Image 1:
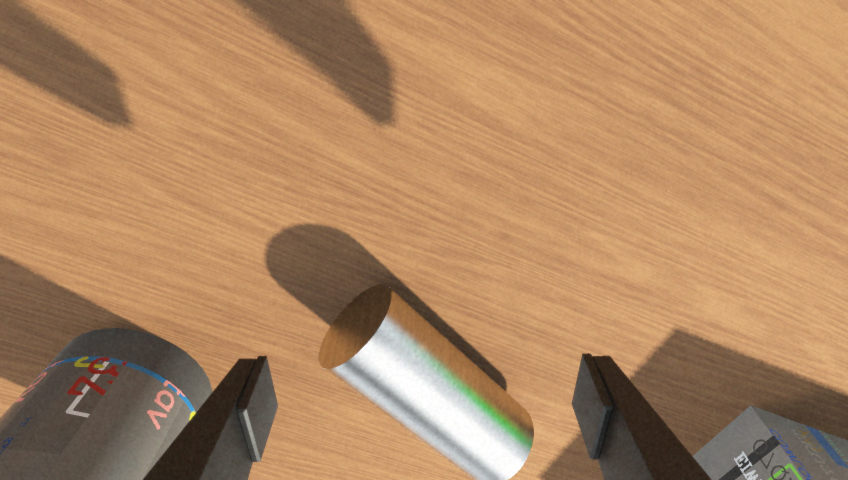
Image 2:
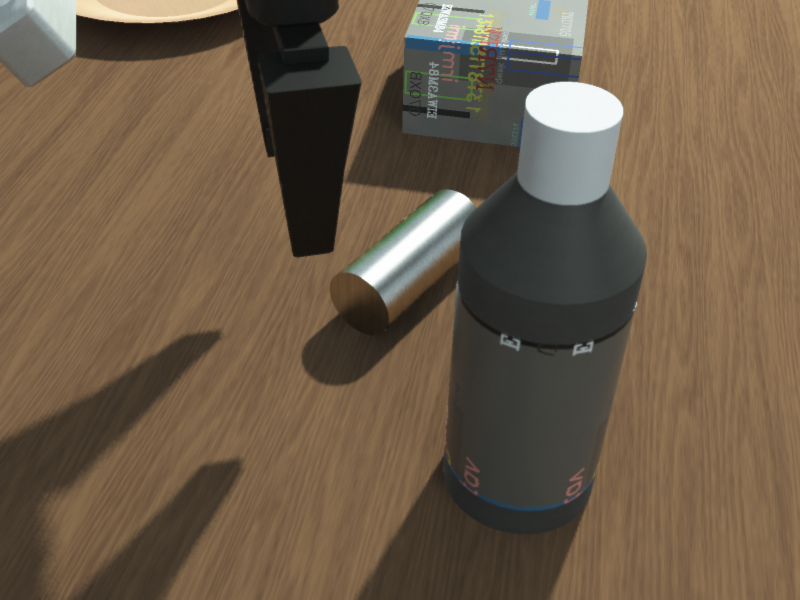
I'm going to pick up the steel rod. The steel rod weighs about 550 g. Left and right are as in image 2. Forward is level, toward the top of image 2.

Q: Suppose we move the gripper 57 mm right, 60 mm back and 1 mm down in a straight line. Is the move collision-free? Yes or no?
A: No
